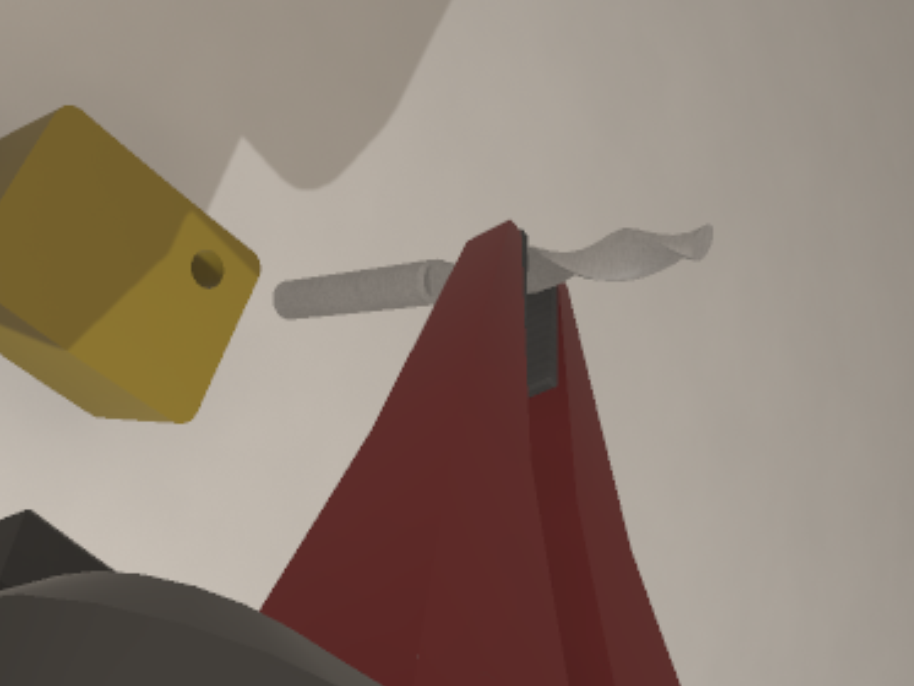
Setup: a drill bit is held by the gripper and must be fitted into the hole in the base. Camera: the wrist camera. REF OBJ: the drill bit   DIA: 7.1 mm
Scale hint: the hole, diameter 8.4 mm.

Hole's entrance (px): [207, 268]
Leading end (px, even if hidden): [286, 300]
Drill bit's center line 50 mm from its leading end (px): [489, 274]
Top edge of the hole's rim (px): [204, 249]
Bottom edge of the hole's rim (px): [210, 288]
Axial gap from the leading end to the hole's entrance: 37.0 mm
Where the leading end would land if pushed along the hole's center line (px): [182, 311]
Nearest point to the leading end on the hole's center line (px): [313, 251]
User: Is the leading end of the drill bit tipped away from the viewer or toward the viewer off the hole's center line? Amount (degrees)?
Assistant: 0°
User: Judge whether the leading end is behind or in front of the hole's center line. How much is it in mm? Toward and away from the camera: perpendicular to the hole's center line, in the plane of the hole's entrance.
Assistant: In front, 8.0 mm
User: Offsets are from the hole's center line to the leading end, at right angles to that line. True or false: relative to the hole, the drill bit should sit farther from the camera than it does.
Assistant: True
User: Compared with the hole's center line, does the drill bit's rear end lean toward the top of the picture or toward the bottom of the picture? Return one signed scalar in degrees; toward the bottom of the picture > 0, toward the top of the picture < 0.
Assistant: 0
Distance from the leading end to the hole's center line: 11.5 mm
